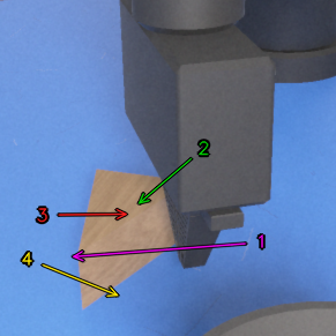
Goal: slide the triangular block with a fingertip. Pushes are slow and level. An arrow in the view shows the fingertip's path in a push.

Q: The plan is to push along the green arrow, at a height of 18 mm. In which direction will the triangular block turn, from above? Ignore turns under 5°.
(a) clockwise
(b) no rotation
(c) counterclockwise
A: b
